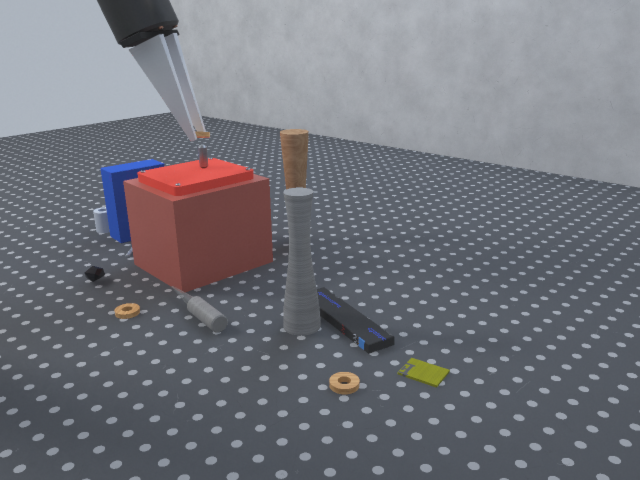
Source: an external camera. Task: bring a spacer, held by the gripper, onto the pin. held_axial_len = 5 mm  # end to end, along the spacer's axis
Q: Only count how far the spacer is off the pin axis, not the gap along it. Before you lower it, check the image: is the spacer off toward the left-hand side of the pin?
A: Yes
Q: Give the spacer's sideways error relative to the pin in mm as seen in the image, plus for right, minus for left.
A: -2.8 mm
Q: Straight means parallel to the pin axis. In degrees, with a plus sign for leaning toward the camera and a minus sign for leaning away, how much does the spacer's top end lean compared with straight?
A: -14°
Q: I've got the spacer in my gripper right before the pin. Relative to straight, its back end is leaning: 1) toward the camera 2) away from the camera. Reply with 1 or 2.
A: 2
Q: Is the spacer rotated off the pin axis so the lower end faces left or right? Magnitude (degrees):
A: Left, 3°
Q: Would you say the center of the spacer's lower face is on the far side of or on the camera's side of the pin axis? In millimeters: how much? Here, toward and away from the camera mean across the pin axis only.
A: Hard to tell from this view: probably between 25.0 mm to the camera's side and 3.0 mm to the camera's side. I'd look again from closer, or from another side.
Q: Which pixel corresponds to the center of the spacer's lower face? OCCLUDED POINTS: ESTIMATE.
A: (198,137)
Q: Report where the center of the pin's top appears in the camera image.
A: (202,145)
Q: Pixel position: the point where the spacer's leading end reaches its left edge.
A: (187,137)
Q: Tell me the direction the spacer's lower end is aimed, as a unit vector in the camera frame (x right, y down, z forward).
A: [0.01, 0.99, 0.12]
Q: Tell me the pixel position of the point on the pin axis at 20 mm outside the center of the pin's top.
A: (200,126)
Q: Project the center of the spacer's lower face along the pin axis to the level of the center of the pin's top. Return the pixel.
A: (199,149)
